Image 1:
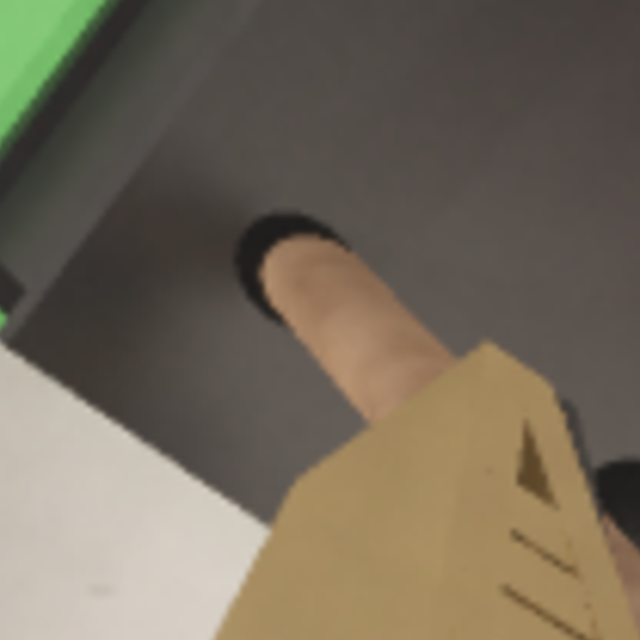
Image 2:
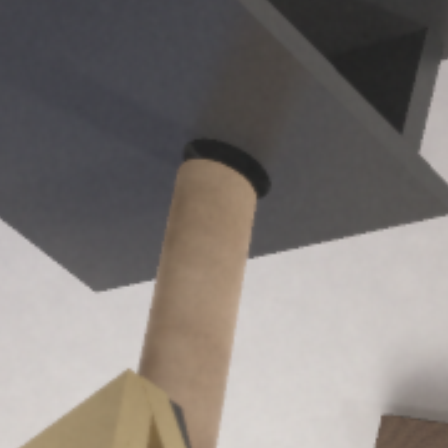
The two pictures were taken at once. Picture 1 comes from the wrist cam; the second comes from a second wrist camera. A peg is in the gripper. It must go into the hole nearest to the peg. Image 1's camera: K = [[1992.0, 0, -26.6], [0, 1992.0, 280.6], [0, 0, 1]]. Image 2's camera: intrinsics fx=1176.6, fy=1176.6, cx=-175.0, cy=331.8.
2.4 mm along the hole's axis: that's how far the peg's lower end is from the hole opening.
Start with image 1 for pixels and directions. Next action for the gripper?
Tilt the peg's back end 5° to the right and 6° toward the top of the picture, pivoting on its tip. Turn it 2° clockwise, as seen from its back end. Then slide it straight in.
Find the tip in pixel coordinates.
(320, 287)
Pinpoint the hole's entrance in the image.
(299, 273)
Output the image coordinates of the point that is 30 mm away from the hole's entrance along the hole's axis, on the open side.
(535, 428)
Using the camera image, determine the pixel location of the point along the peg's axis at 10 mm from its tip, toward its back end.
(376, 350)
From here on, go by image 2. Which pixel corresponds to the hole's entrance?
(226, 170)
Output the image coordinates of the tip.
(216, 187)
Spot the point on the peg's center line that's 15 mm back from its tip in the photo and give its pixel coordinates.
(194, 311)
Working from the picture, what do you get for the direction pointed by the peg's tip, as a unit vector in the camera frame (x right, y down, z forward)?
[0.30, -0.83, 0.48]
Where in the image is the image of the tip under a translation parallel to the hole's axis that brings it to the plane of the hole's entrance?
(223, 167)
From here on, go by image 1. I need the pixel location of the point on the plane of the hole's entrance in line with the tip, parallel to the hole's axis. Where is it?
(305, 277)
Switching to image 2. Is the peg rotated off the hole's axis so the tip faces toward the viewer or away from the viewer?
away
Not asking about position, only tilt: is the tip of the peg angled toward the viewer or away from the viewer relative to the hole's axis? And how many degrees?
6° away
